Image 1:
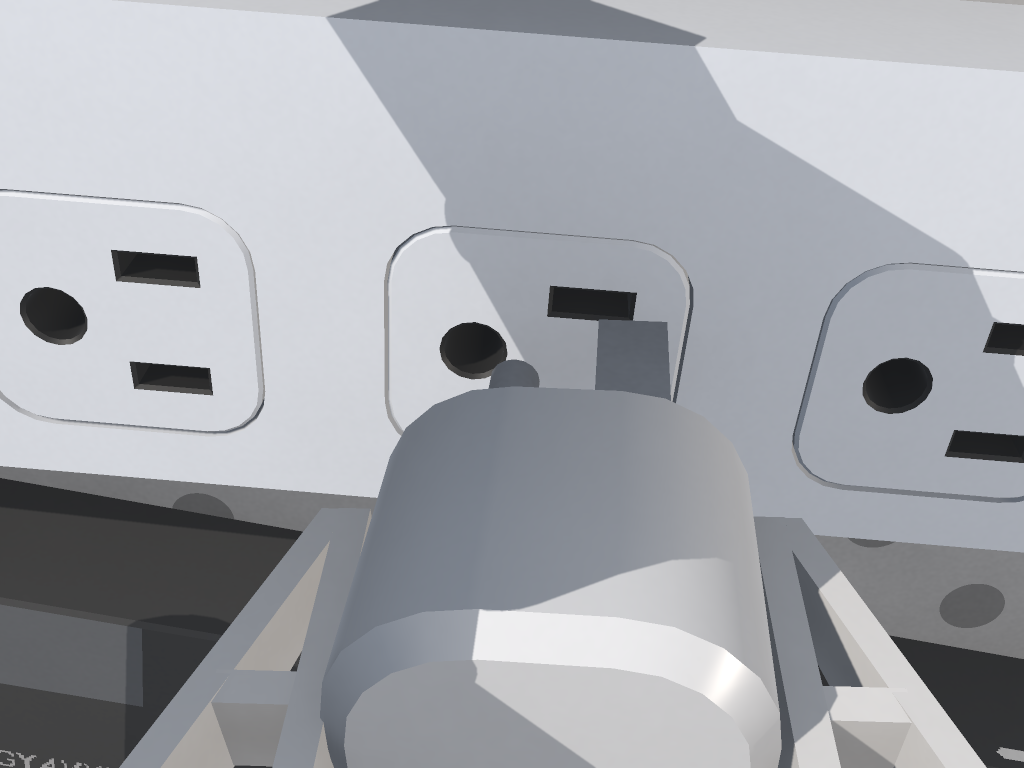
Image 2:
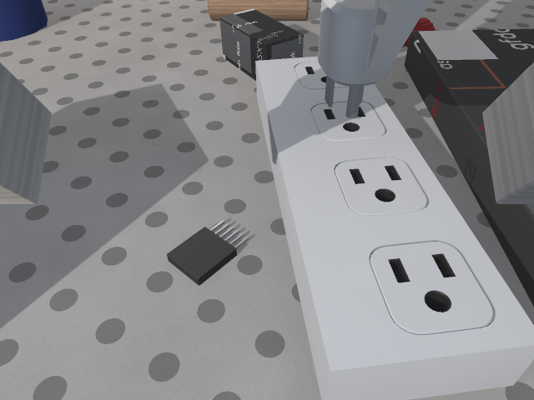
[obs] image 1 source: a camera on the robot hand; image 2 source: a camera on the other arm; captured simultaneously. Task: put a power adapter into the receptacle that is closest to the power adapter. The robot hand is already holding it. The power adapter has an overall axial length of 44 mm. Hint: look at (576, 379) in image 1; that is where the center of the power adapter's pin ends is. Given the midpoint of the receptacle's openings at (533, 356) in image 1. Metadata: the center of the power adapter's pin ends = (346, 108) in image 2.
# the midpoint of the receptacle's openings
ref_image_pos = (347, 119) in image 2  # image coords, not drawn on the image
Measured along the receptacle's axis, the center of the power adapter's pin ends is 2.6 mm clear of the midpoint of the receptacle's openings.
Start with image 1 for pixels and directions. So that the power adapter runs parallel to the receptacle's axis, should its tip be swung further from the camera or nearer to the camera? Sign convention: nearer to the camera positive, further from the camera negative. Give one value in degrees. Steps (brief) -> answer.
Tip at (576, 379)
30 mm back along its center line: (557, 606)
If it were straight, that would be at (572, 608)
The difference has a component of 0.7 px nearer to the camera
At about 9.56 px/mm, that's 0.7 / 9.56 = 0.1 mm
Its back end leans asin(0.1 / 30) = 0° that way
=> 0
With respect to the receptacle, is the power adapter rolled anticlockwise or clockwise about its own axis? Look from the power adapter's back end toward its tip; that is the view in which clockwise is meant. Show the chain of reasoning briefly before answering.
Across its tip, its midline runs from (491, 376) to (661, 383)
Matched to the receptacle, that would run from (491, 371) to (660, 388)
So it's rolled about 4° anticlockwise
=> anticlockwise
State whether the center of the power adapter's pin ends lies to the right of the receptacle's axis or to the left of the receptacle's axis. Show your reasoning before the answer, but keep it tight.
Tip at (576, 379), receptacle at (533, 356)
Gap along the axis ≈ 2.6 mm
Pushed straight in, it lands at (576, 365)
Its miss has a component of 43.6 px to the right
Scale that way ≈ 10.16 px/mm
Offset = 43.6 / 10.16 = 4.3 mm
=> right
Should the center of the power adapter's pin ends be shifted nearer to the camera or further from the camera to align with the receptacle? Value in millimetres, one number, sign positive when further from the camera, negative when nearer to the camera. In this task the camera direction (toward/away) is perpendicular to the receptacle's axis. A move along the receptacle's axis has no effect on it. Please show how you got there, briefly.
Image 1: tip at (576, 379), receptacle at (533, 356)
Image 2: tip at (346, 108), receptacle at (347, 119)
Let g be the gap along the axis, d the offset away from image 1's camera, and s the offset to the right in image 1
s ≈ 4.3 mm
In image 1 it looks 2.0 mm out along the axis: 0.55 g + 0.84 d - 0.03 s = 2.0
In image 2 it looks 4.4 mm out along the axis: 0.86 g + 0.18 d + 0.48 s = 4.4
Solving: g = 2.5 mm, d = 0.9 mm
=> -0.9
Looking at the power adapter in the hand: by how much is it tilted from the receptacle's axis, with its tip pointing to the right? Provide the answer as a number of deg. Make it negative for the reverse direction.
2
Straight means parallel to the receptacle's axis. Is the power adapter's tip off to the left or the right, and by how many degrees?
The right, 2°
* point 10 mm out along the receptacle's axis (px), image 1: (528, 416)
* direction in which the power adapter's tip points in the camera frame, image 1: [0.09, -0.56, 0.82]
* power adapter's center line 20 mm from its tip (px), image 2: (352, 62)
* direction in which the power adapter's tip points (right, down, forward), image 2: [0.02, 0.72, 0.69]
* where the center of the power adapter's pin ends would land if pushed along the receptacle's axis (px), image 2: (346, 113)
